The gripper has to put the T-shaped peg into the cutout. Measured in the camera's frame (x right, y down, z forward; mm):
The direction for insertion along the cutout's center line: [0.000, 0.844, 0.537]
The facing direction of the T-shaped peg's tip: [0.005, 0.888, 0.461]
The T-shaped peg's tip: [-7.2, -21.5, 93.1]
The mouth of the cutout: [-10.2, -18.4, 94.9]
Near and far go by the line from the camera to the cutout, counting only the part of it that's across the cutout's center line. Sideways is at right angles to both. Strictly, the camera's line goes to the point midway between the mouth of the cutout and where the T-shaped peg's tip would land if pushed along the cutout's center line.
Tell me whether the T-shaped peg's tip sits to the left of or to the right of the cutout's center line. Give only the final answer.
right

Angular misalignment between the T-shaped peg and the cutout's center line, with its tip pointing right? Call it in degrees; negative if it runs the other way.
0

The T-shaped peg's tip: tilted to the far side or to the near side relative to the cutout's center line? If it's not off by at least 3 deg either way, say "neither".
near side
